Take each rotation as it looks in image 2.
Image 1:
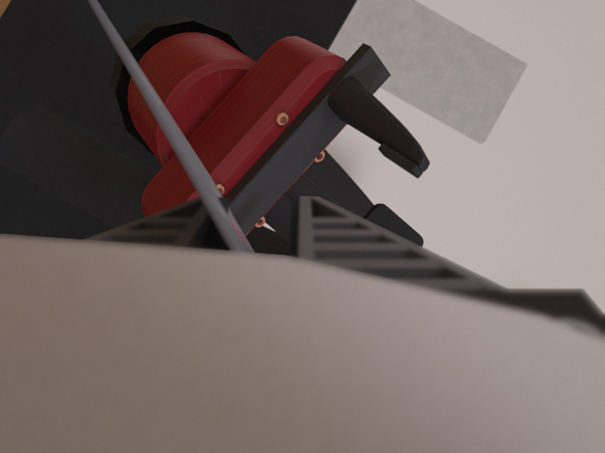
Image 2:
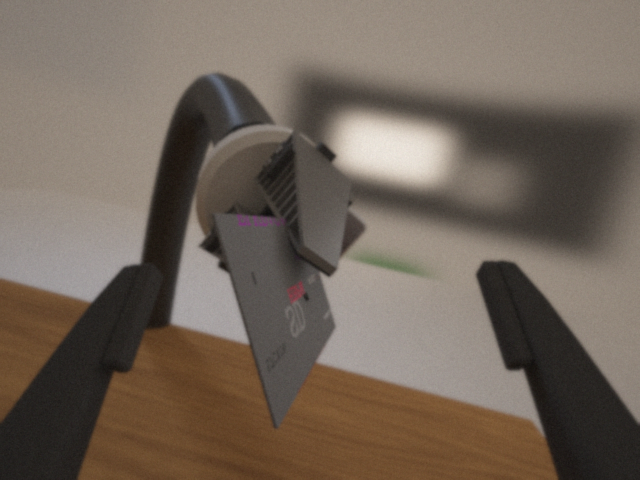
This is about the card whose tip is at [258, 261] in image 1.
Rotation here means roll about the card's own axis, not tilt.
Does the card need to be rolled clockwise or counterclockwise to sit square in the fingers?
Counterclockwise
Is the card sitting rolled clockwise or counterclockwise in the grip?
Clockwise
